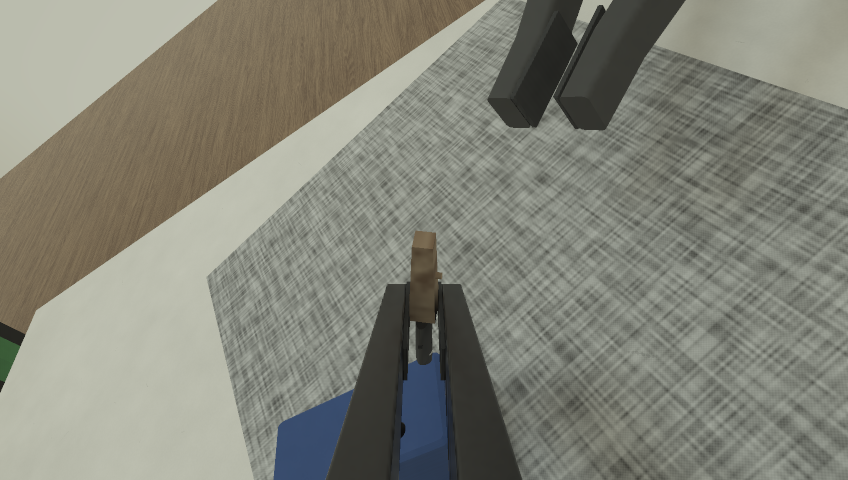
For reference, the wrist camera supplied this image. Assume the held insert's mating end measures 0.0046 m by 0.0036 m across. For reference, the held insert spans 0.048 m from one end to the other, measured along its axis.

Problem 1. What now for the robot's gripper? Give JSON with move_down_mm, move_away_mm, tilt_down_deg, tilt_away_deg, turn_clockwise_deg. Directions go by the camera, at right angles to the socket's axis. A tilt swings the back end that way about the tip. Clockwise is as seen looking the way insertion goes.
{"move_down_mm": 20.6, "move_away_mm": 0.3, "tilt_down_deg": 24, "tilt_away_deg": 24, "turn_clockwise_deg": -14}
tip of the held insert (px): (424, 358)
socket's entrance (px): (397, 431)
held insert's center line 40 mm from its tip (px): (424, 263)
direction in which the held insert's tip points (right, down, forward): [0.00, 0.70, 0.71]
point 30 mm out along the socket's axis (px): (329, 387)
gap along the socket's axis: 8.0 mm
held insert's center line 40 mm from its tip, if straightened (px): (332, 286)
